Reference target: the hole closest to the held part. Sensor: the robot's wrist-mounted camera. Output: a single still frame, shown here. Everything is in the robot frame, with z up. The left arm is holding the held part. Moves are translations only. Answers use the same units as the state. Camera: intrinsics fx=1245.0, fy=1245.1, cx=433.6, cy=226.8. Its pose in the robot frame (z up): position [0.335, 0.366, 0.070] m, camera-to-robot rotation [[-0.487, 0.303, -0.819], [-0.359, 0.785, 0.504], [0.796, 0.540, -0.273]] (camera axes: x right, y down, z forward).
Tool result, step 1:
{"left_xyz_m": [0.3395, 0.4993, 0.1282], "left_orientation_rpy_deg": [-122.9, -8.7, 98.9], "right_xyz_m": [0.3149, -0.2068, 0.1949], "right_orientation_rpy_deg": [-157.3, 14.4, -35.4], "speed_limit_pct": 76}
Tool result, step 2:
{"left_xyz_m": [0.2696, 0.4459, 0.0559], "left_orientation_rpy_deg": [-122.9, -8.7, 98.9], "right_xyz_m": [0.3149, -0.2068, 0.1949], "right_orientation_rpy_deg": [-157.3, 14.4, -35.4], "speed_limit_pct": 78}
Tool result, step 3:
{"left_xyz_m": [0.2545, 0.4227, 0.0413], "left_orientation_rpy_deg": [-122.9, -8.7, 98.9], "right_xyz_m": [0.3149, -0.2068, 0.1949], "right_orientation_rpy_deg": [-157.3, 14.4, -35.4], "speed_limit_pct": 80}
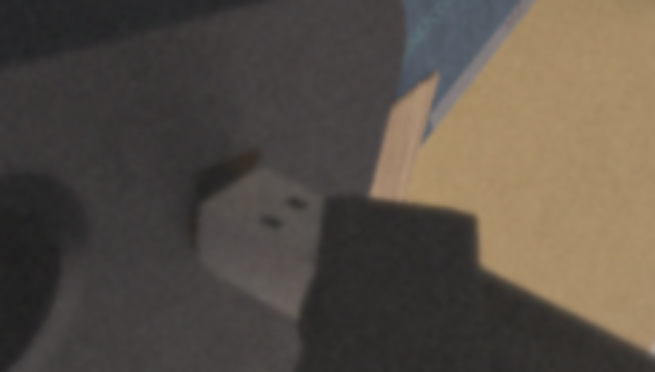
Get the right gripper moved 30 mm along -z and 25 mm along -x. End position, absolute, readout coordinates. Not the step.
[0.2899, -0.2068, 0.1649]
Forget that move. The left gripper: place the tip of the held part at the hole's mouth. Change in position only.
[0.0002, -0.0015, -0.0008]
